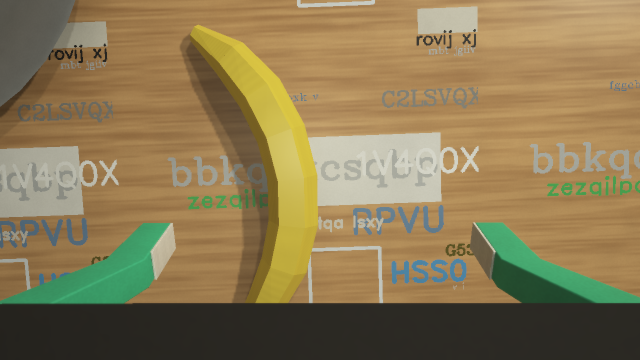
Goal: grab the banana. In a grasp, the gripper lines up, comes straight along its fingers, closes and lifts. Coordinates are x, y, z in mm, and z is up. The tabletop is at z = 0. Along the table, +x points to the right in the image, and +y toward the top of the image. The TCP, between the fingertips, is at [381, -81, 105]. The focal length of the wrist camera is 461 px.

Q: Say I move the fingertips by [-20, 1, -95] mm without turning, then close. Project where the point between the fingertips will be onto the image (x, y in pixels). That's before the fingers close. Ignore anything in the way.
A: [286, 197]

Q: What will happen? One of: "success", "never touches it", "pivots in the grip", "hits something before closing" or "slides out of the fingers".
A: success

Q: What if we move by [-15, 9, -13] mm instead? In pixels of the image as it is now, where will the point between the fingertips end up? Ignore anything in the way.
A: [282, 203]

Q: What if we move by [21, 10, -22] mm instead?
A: [376, 198]

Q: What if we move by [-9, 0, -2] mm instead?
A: [297, 234]

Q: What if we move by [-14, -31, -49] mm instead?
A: [291, 279]
